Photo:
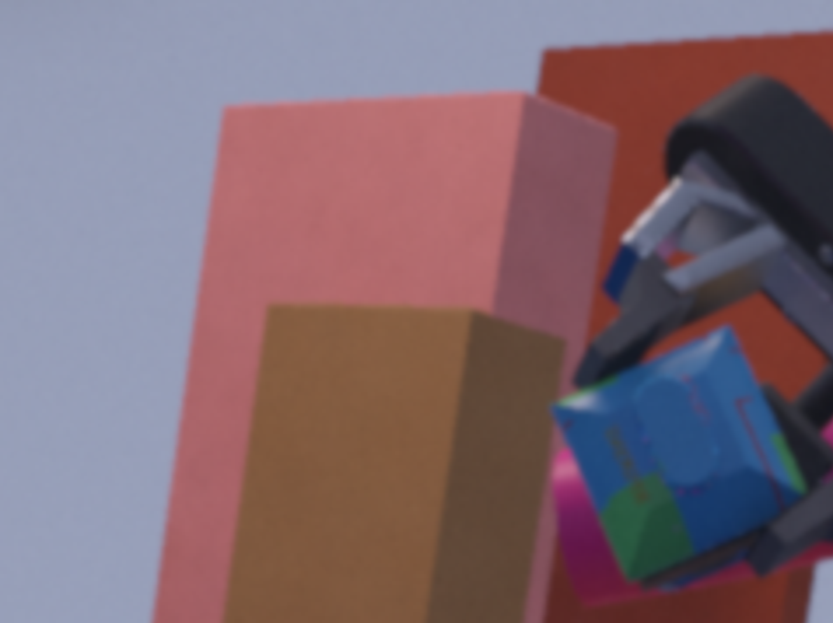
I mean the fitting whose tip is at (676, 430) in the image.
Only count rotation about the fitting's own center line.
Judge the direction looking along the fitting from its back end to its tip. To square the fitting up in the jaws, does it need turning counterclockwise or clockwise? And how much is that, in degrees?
Clockwise, 19°
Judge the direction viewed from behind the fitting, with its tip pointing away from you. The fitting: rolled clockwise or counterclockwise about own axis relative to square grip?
Counterclockwise
